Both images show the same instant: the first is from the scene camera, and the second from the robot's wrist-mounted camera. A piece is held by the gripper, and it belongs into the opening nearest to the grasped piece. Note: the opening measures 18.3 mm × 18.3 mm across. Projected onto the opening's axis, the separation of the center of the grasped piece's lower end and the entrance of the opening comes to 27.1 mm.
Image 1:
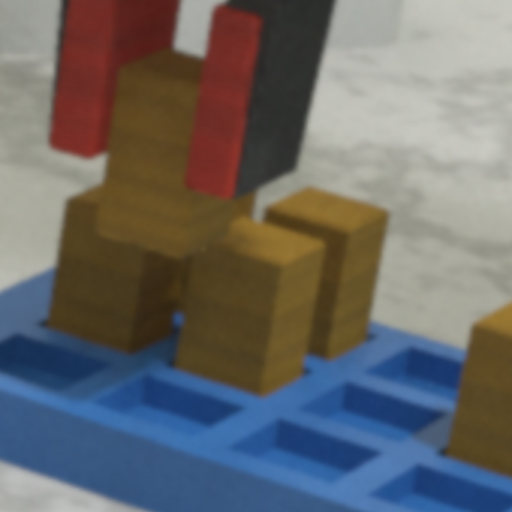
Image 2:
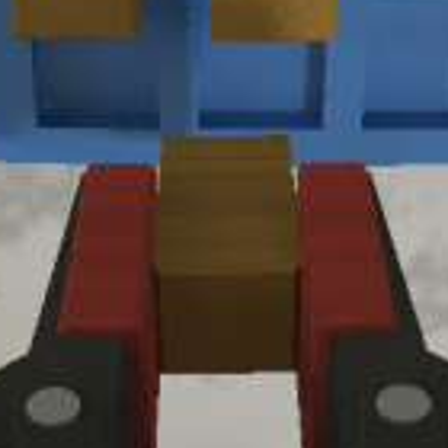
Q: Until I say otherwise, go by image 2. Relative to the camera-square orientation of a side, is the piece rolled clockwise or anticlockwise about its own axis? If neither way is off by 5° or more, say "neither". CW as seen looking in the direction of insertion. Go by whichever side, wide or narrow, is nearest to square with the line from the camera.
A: neither

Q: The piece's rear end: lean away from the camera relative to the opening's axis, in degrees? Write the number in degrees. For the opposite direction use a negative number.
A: -0.2

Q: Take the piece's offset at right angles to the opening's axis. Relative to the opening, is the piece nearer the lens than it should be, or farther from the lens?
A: Farther

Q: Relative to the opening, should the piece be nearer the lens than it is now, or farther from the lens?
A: Nearer
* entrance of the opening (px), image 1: [169, 405]
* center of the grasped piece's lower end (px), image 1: [161, 236]
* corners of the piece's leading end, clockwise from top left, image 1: [100, 234], [142, 215], [221, 238], [181, 258]
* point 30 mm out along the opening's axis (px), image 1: [198, 226]
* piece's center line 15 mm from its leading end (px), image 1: [175, 145]
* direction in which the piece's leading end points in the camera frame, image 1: [-0.09, 0.91, 0.40]
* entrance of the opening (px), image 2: [262, 75]
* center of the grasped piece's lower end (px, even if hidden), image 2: [226, 185]
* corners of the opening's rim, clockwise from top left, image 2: [199, 18], [328, 18], [322, 130], [198, 129]
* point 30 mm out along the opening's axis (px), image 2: [271, 189]
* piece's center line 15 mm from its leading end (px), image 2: [226, 255]
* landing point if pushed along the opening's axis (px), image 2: [224, 83]
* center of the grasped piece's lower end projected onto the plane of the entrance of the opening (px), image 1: [135, 397]
